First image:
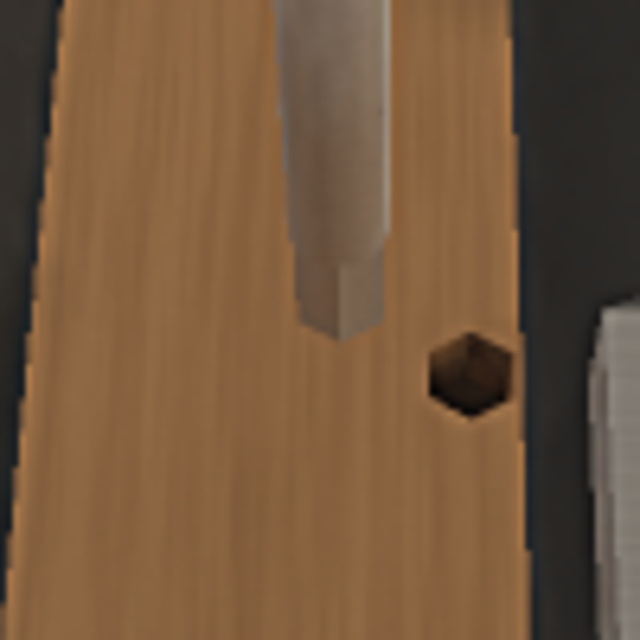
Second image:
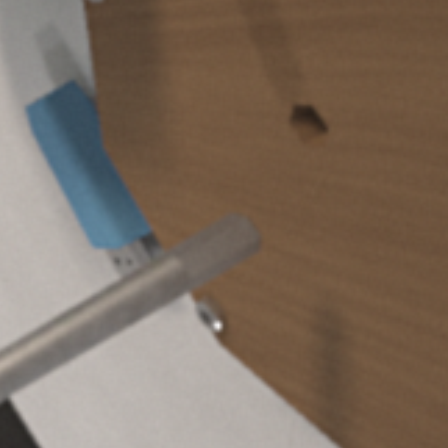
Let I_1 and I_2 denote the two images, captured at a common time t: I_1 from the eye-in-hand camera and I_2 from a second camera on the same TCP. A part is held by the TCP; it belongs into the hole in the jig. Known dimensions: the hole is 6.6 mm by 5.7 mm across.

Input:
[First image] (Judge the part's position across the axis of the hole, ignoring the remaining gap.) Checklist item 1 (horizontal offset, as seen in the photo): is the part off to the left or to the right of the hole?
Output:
Left

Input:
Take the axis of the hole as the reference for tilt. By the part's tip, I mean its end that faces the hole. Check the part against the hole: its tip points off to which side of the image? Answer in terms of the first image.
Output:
Right

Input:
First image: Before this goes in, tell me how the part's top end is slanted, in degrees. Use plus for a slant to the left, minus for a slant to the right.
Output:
+3°

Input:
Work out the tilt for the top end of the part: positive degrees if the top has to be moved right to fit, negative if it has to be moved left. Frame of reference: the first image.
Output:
+3°

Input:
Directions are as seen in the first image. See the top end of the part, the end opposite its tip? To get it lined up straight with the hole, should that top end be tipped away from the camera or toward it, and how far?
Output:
Toward the camera, 3 degrees.
